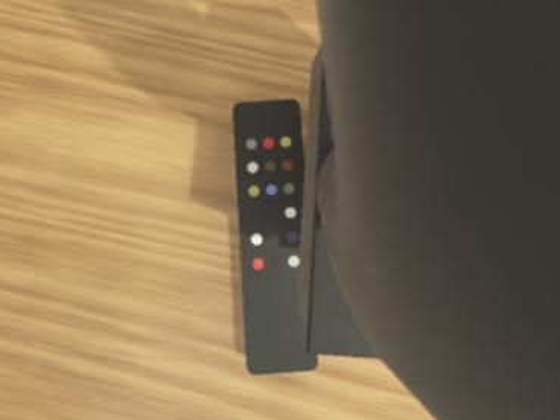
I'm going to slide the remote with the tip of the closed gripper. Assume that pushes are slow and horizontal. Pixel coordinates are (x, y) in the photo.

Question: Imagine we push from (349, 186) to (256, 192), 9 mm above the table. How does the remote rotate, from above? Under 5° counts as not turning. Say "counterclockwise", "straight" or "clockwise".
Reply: counterclockwise

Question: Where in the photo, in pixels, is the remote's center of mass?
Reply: (274, 228)

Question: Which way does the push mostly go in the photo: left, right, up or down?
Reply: left
